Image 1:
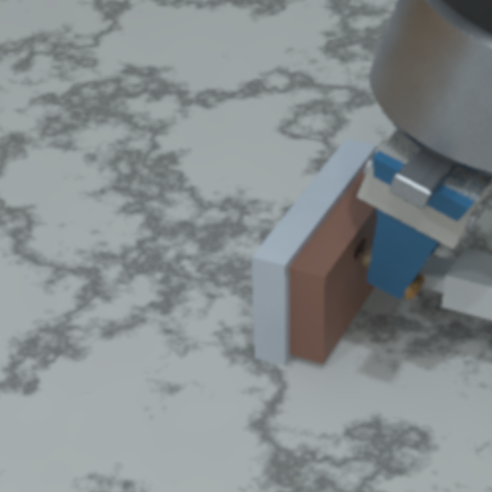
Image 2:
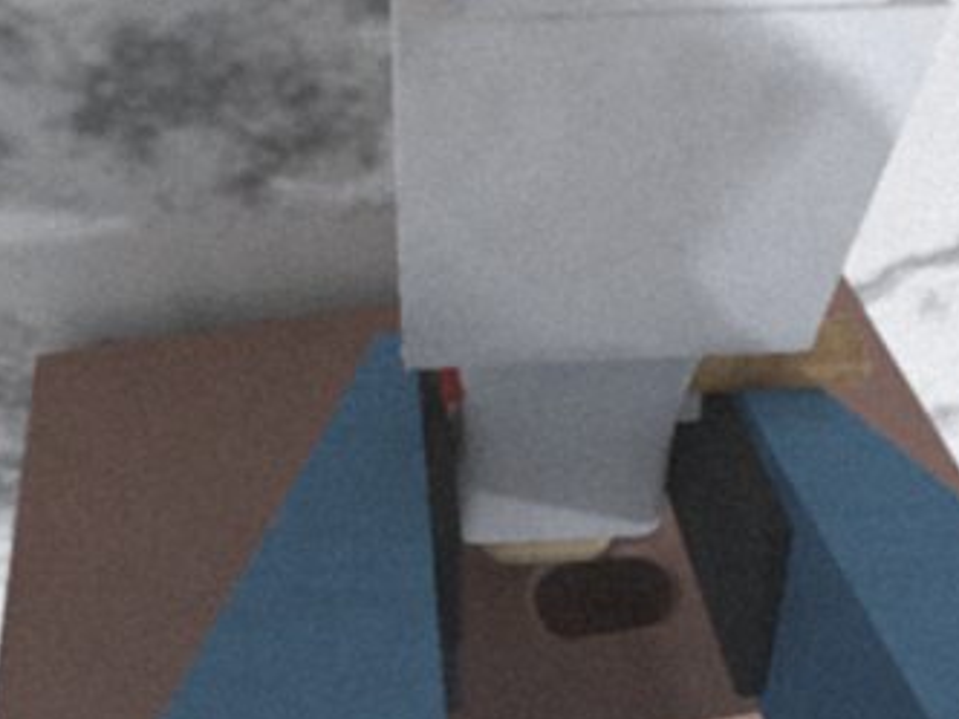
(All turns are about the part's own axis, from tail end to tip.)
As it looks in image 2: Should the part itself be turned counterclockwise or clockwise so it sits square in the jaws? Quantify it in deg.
0°
